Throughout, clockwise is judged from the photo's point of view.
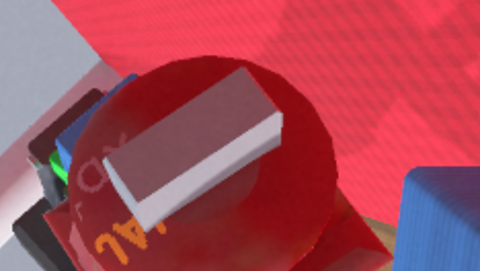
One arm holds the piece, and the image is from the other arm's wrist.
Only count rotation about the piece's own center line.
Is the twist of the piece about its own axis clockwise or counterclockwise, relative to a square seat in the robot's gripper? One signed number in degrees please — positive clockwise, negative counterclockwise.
9
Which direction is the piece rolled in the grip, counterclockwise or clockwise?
clockwise
